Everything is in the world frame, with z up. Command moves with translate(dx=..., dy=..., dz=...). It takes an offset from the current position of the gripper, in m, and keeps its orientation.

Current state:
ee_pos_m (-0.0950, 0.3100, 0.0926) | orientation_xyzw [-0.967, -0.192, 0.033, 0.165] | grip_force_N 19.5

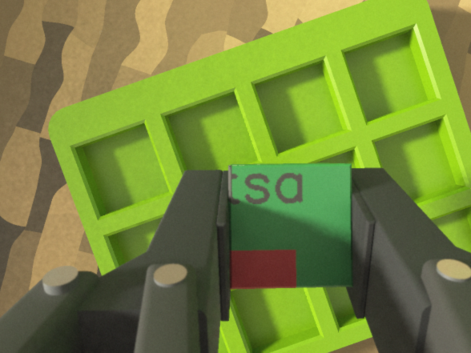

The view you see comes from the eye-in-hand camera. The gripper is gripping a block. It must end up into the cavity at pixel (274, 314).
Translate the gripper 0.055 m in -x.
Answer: translate(dx=-0.0550, dy=0.0000, dz=0.0000)

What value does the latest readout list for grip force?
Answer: 19.5 N
